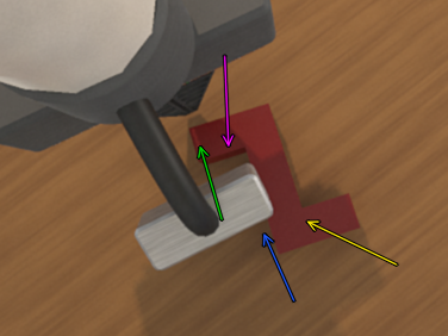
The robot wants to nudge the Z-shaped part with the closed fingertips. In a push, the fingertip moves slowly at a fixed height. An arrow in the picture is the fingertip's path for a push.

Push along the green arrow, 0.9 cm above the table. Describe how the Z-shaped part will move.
It slides, and turns clockwise by about 10° (seen from above).

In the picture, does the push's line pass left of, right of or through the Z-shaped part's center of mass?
Left of it

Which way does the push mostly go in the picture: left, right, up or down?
up

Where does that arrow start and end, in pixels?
From [221, 219] to [200, 147]
